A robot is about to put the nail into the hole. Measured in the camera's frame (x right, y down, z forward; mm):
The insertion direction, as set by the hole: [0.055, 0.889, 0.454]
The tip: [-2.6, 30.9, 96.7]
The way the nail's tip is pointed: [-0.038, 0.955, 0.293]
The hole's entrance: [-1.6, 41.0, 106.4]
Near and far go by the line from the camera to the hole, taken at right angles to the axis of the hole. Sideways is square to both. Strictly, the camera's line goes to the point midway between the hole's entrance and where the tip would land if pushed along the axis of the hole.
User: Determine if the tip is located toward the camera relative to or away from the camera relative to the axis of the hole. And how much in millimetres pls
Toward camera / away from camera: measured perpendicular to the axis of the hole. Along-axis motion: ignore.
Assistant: Toward, 4 mm
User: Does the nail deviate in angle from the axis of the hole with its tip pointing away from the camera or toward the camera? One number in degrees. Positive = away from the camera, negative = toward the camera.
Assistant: -10
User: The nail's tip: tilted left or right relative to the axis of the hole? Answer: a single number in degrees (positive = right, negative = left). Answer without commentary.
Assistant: -6
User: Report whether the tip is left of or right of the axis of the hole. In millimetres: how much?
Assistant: Left, 1 mm
